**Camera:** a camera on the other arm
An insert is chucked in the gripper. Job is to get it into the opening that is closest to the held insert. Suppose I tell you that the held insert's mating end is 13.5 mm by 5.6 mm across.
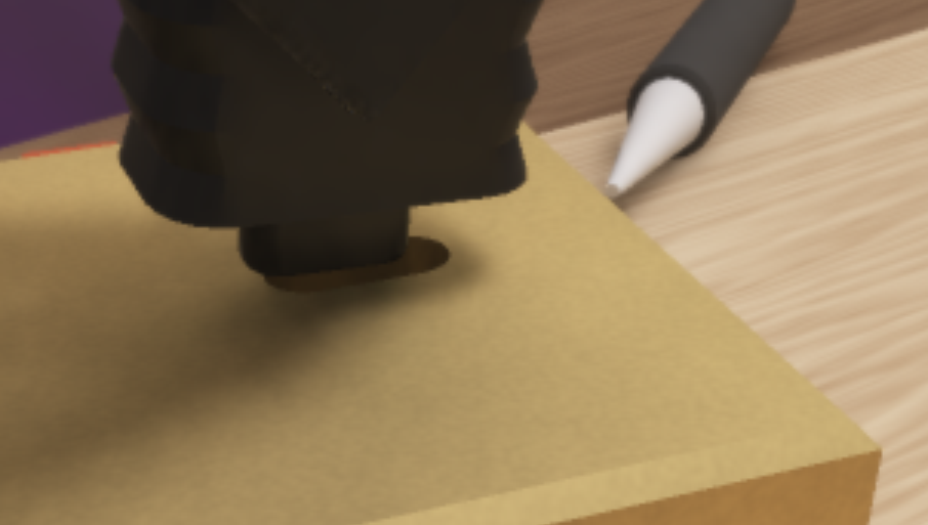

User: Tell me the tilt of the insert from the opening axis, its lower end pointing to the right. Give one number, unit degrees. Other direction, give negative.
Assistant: -5
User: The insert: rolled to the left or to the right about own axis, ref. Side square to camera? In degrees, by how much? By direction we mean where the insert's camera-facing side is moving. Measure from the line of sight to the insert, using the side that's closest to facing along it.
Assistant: Right, 21°
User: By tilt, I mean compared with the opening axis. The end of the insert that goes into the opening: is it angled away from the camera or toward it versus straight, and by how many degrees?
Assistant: Away from the camera, 2°
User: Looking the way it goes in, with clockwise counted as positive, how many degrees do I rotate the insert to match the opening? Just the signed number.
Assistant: +4
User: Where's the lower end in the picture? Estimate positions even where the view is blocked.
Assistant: (324, 254)
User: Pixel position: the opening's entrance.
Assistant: (357, 263)
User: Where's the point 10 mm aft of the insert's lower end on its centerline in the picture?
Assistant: (326, 125)
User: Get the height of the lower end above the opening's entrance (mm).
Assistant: 1.2 mm
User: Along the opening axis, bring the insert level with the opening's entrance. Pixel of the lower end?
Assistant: (326, 269)
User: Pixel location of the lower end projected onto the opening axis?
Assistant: (356, 249)
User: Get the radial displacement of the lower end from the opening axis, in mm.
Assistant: 2.6 mm
